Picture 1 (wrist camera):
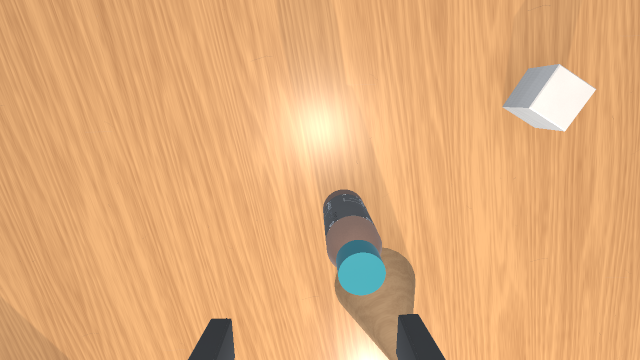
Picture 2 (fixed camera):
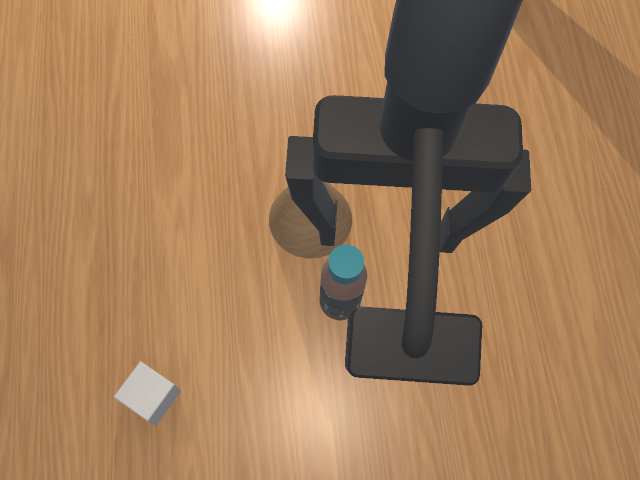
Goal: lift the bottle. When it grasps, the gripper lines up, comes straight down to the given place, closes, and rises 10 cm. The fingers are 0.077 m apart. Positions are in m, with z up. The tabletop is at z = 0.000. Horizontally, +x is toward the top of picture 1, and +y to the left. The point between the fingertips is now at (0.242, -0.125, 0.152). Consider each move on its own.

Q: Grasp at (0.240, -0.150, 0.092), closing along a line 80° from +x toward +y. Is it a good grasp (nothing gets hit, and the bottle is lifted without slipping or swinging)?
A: Yes.

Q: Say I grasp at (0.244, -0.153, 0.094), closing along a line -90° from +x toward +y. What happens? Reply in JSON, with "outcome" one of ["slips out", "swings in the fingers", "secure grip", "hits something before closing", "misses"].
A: {"outcome": "secure grip"}

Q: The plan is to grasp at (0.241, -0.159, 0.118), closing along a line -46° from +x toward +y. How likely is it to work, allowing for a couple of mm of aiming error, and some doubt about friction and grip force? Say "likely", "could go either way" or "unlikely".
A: unlikely

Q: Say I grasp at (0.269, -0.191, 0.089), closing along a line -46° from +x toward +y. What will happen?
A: A finger hits the bottle on the way in.

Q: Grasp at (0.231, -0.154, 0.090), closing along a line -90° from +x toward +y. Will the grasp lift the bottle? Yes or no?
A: No

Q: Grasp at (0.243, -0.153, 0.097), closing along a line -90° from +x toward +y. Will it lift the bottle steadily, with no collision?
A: Yes

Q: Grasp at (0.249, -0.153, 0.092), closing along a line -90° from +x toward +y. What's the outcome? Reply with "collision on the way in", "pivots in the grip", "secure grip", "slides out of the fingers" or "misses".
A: secure grip

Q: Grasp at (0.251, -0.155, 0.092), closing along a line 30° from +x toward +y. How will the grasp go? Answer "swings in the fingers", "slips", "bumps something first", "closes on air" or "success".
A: success

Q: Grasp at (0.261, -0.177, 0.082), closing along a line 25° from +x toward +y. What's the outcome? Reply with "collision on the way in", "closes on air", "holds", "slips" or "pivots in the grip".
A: slips

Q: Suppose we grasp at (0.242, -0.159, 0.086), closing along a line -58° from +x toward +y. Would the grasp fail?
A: No

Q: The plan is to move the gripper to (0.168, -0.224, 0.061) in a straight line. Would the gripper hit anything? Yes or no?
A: Yes
